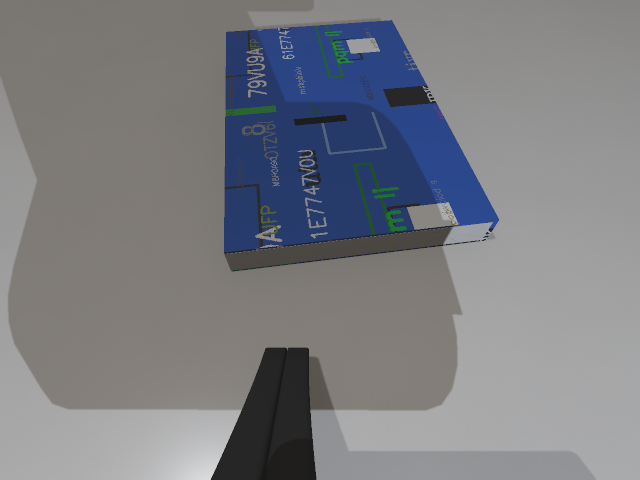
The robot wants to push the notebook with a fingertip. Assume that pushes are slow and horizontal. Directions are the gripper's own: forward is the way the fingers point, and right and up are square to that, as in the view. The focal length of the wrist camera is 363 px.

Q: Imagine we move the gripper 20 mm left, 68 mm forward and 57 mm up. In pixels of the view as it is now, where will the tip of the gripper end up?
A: (254, 150)

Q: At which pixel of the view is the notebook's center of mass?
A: (330, 116)

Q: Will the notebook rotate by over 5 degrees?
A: Yes

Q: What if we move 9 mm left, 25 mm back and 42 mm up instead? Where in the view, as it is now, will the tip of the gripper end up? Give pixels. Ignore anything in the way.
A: (229, 238)
